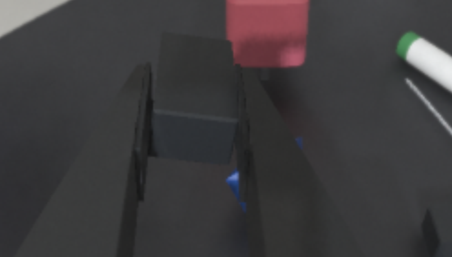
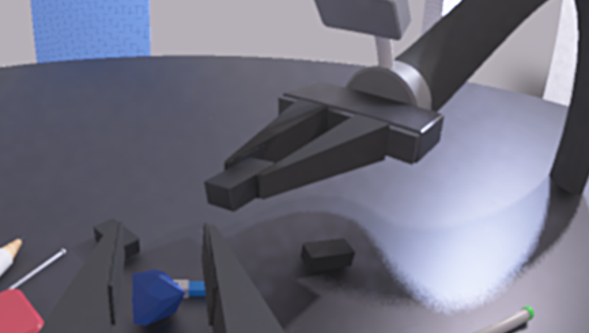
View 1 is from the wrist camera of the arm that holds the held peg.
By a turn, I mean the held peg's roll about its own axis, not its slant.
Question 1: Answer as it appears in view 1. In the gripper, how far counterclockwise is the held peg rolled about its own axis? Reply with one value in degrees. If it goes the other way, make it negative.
-7.4

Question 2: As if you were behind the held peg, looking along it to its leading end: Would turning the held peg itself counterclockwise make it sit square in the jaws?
Yes
